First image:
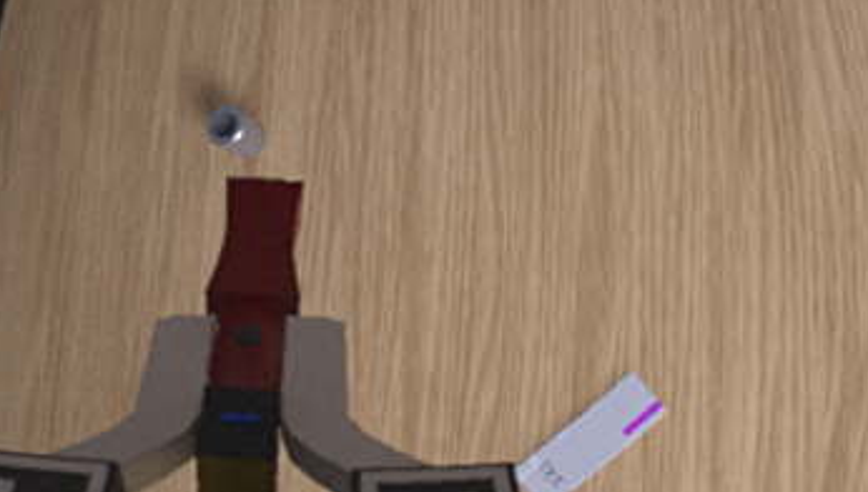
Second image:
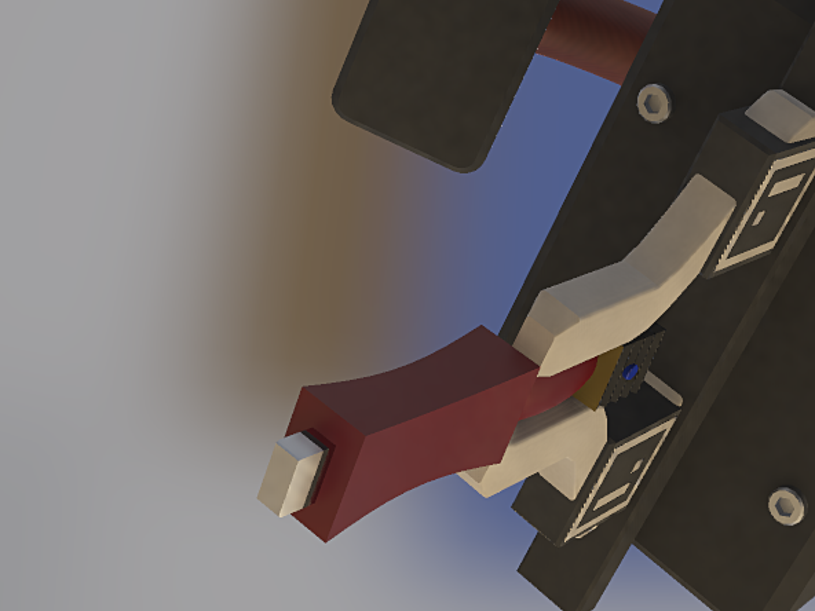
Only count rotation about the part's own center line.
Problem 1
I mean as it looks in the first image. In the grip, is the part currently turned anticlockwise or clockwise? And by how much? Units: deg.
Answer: Clockwise, 4°
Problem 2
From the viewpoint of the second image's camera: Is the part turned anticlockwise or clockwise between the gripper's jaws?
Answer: Anticlockwise
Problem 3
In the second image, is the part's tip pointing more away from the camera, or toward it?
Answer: Toward
